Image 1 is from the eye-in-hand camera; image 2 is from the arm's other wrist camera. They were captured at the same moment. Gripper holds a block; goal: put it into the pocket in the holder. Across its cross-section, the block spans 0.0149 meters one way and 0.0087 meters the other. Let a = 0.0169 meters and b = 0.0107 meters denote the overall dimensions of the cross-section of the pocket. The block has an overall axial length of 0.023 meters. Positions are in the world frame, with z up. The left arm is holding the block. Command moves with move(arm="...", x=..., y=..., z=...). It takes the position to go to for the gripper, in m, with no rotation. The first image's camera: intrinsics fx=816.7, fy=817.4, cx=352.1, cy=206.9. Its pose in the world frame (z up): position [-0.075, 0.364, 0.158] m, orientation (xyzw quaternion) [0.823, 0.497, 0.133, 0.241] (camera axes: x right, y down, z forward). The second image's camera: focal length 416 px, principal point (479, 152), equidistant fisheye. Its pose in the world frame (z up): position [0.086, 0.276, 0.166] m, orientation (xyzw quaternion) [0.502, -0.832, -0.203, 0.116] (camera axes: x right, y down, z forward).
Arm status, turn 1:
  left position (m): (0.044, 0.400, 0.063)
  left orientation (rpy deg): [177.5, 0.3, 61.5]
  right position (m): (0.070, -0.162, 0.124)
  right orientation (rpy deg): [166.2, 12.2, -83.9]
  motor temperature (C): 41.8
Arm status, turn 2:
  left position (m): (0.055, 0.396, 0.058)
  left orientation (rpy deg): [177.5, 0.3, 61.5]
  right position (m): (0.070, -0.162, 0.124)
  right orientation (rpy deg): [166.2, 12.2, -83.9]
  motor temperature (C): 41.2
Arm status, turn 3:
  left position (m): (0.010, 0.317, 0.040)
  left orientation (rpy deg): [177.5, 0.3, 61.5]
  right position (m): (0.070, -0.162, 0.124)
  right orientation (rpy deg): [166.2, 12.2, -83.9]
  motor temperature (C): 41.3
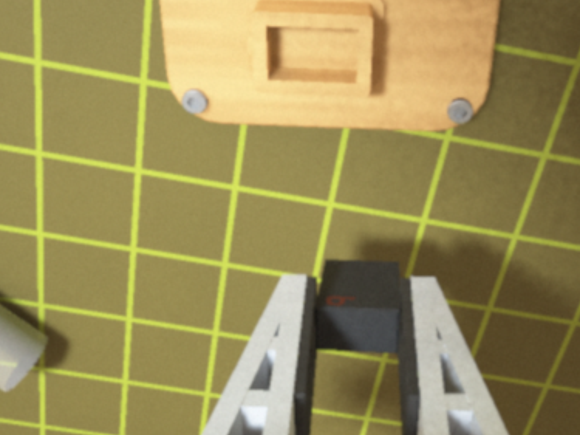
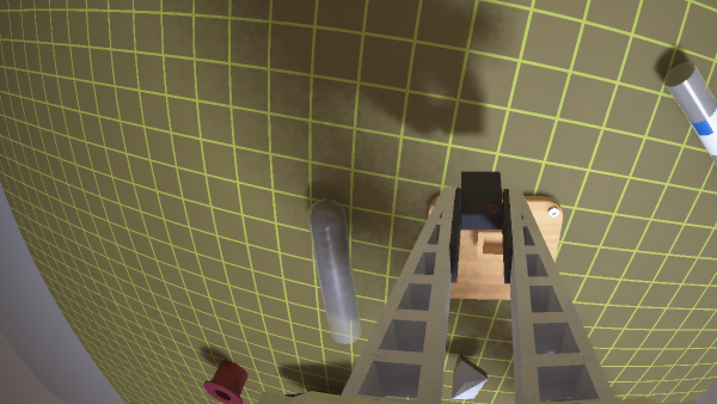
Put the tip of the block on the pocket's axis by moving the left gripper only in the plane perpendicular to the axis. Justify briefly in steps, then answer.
Now at (0.010, 0.317, 0.040)
Move by (-0.043, 0.012, 0.000)
x: 0.010 - 0.043 = -0.033
y: 0.317 + 0.012 = 0.329
z: 0.040 + 0.000 = 0.040
Final answer: move(arm="left", x=-0.033, y=0.329, z=0.040)
